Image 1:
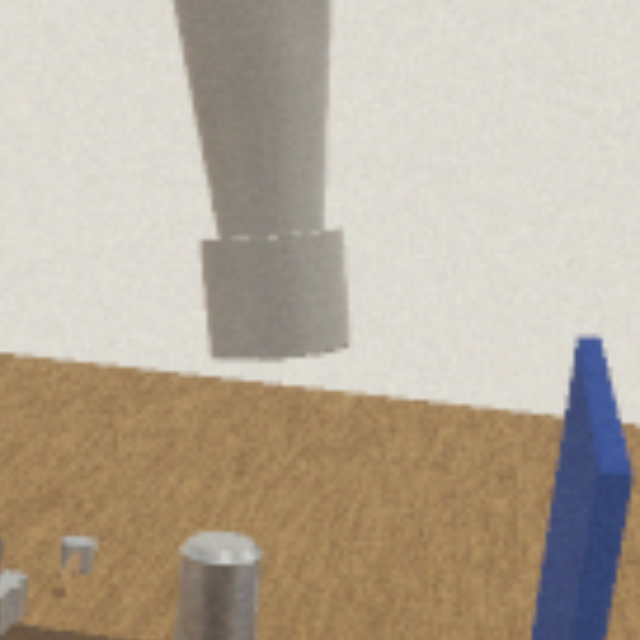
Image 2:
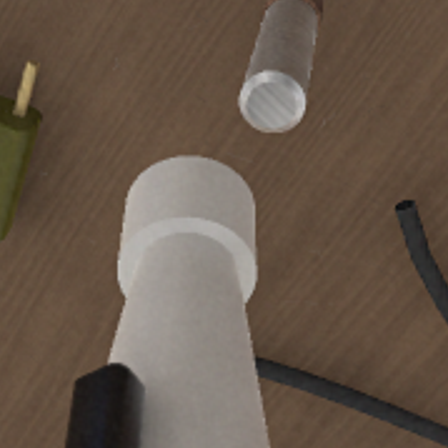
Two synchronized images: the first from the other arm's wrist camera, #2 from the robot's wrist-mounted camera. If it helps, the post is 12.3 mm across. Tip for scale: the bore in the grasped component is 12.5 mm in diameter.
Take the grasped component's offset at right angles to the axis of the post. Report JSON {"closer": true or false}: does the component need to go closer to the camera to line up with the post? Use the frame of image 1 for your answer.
{"closer": true}
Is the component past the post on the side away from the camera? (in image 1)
Yes
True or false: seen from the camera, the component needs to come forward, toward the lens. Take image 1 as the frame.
True
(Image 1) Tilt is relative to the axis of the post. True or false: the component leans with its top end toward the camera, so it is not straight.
False
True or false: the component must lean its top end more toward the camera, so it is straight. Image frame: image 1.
True
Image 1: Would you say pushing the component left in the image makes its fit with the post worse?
No
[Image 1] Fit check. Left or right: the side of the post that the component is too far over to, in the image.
Right
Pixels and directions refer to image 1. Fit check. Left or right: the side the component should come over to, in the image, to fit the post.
Left
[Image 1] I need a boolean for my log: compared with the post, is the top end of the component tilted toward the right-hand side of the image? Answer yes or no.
no
